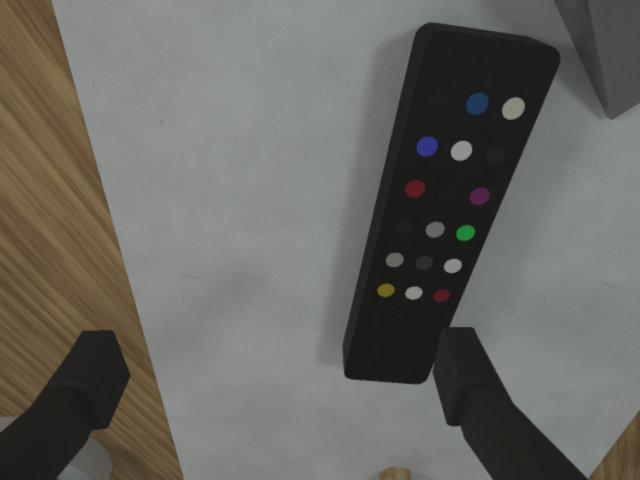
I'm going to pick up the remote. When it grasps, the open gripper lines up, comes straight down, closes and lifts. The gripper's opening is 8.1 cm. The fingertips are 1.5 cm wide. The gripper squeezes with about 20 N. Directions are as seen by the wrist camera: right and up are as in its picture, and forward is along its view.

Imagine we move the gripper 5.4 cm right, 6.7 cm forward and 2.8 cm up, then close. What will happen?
It's held firmly, and lifts cleanly.

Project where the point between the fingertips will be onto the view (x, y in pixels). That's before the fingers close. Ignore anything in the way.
(426, 242)

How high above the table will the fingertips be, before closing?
0.7 cm

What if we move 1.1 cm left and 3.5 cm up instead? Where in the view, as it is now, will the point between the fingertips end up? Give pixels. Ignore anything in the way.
(239, 215)

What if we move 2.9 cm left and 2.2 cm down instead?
(166, 437)

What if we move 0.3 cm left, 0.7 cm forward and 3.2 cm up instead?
(271, 228)
